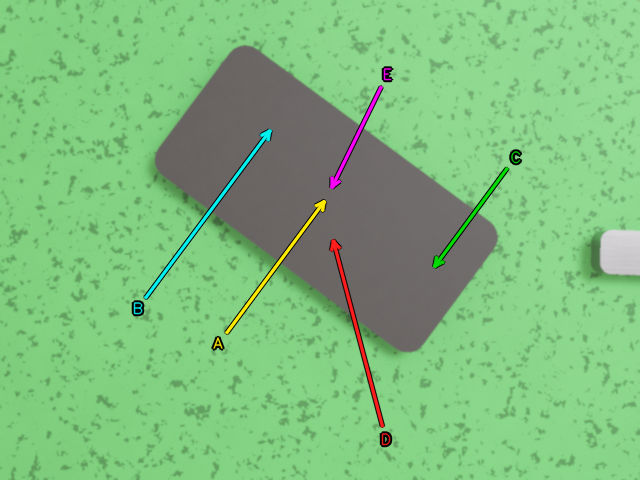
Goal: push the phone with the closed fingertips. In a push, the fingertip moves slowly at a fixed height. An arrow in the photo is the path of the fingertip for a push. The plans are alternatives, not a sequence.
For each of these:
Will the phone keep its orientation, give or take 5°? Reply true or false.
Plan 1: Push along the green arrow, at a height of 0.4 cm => false
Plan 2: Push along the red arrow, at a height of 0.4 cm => false
